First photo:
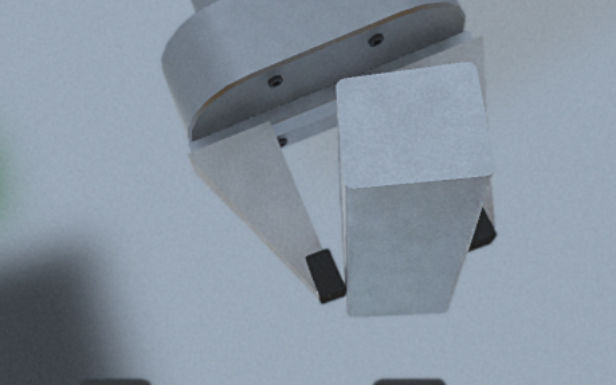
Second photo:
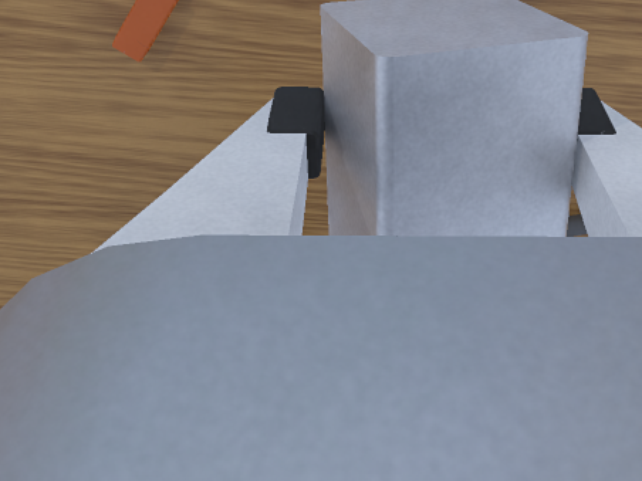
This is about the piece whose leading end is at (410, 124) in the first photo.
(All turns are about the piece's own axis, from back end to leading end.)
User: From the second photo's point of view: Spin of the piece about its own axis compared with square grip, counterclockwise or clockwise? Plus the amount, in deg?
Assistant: 18.3° counterclockwise
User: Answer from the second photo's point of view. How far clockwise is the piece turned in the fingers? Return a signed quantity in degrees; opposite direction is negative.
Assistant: -18.3
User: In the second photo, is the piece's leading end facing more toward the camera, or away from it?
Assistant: away
